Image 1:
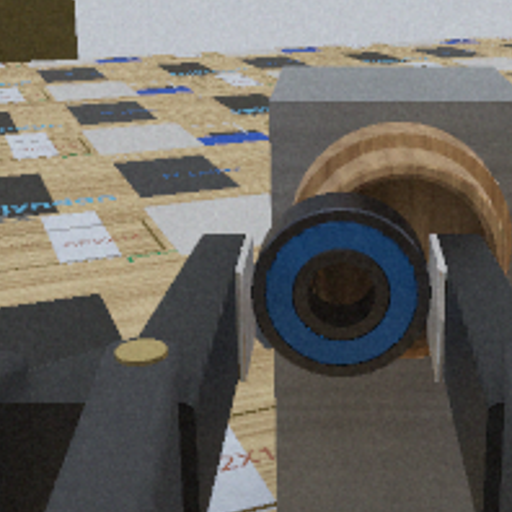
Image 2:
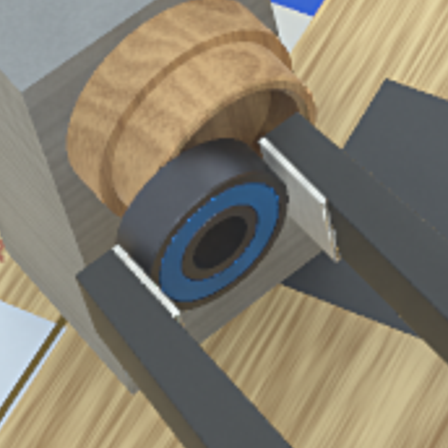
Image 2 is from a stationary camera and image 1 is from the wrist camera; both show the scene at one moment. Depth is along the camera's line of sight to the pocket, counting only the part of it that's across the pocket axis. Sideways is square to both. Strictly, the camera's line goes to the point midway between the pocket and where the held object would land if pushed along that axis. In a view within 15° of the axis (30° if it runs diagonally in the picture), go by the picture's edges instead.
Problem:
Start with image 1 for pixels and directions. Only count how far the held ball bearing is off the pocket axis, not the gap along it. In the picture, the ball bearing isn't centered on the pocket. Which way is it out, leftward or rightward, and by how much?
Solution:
Leftward, 8.6 mm
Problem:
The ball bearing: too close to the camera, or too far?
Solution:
Too far
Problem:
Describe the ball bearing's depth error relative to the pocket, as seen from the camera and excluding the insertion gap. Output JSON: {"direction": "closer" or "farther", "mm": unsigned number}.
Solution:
{"direction": "farther", "mm": 0.6}
